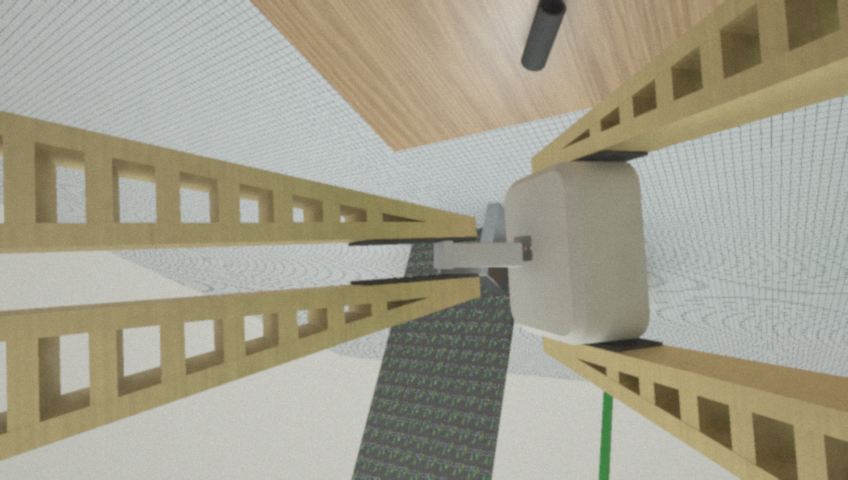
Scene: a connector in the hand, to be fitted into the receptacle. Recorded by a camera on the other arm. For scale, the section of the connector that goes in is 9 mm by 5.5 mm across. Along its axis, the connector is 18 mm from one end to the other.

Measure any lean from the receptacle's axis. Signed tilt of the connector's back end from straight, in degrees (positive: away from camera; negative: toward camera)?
+3°
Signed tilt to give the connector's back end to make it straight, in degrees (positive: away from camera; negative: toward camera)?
-3°
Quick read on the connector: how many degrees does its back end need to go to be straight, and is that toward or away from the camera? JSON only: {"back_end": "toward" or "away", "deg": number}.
{"back_end": "toward", "deg": 3}
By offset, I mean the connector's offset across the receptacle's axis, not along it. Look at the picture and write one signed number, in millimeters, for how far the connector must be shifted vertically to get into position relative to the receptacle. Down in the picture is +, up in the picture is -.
-1 mm
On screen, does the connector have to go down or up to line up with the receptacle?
Up
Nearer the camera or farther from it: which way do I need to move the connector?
Farther from it.
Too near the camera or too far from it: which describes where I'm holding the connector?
Too near the camera.
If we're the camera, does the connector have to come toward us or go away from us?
away from us
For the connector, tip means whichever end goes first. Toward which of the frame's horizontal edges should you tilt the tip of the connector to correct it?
Toward the top edge
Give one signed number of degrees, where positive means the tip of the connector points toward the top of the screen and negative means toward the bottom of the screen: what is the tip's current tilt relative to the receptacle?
-2
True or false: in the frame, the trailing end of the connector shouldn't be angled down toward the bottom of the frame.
False
